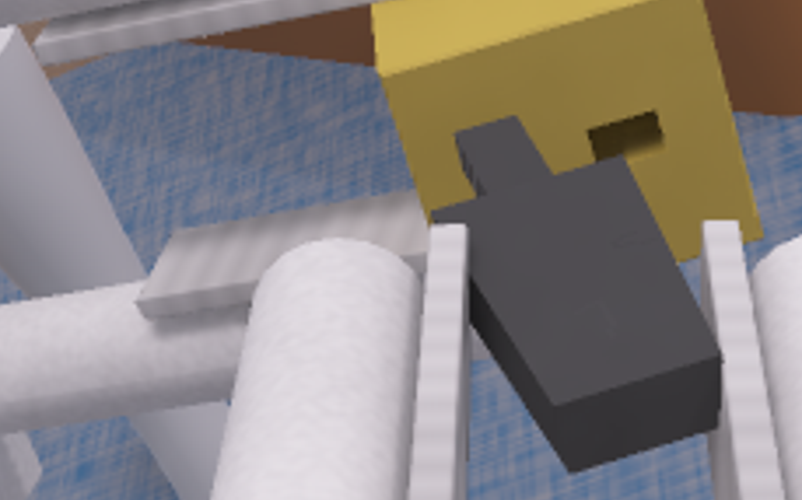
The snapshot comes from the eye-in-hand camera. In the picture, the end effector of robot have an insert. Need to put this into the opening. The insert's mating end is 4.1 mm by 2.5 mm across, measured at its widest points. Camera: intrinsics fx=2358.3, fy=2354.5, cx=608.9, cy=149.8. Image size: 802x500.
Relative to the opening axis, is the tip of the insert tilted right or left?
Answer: Left

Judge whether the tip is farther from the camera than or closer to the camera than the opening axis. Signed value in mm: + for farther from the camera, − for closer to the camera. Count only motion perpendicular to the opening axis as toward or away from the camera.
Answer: -3.7

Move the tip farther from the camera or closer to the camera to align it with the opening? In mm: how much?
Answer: Farther, 3.7 mm
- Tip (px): (488, 140)
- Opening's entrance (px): (627, 140)
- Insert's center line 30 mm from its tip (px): (614, 359)
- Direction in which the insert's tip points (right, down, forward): [-0.26, -0.38, 0.89]
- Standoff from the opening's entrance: 2.7 mm
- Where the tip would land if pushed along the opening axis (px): (485, 123)
